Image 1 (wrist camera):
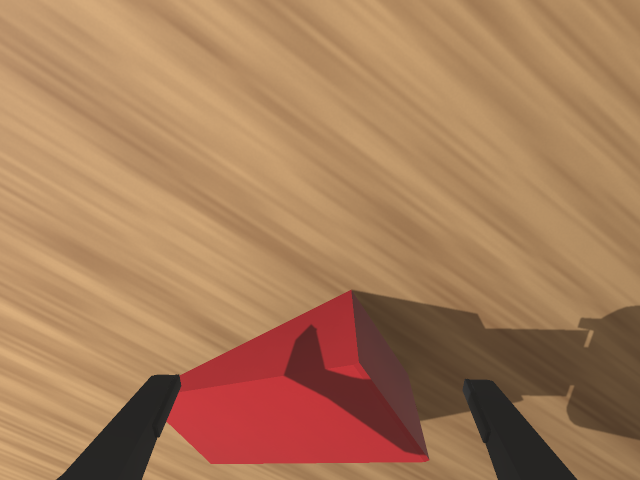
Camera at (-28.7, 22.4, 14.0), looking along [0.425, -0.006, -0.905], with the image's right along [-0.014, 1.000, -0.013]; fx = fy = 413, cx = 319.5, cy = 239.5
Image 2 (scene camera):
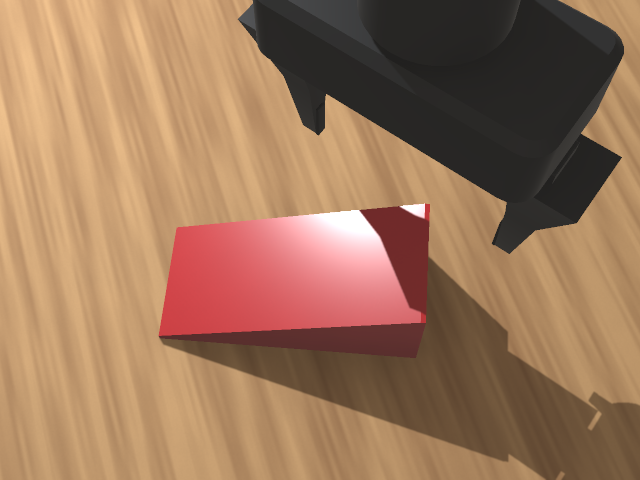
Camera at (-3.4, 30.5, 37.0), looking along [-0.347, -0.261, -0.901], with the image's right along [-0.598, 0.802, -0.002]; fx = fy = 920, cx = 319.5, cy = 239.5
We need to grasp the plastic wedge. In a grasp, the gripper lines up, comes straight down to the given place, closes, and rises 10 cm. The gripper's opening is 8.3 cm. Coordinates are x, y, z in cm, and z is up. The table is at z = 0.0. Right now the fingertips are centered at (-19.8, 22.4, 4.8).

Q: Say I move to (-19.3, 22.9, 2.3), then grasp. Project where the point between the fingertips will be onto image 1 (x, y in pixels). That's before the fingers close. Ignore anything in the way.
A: (335, 339)

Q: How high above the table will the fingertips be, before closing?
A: 2.3 cm

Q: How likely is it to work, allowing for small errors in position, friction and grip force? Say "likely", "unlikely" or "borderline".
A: unlikely

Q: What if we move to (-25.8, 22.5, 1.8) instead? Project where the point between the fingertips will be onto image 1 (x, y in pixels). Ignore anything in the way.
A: (328, 152)
